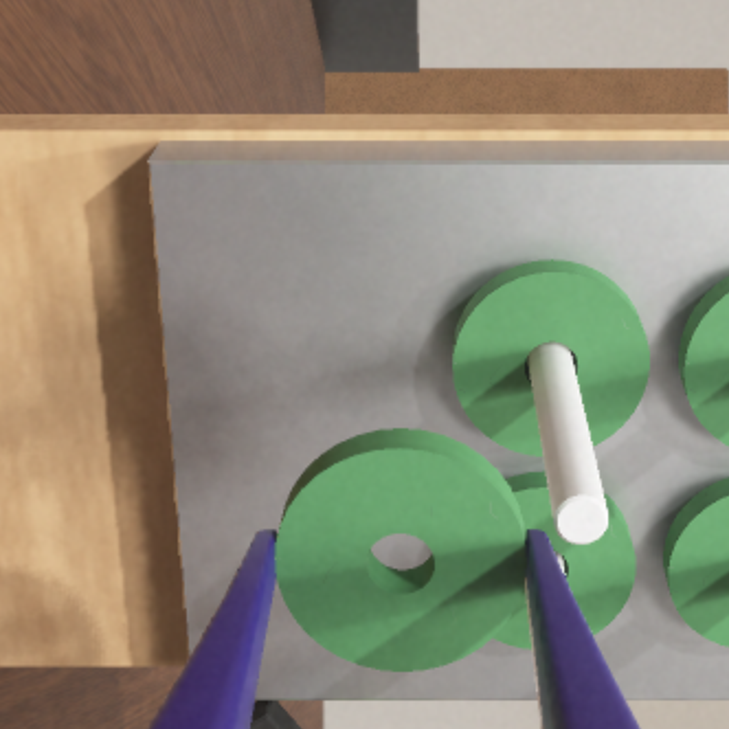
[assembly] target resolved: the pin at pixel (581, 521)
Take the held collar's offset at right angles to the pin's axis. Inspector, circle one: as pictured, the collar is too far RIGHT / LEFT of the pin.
Left

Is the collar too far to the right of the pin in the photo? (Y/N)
N
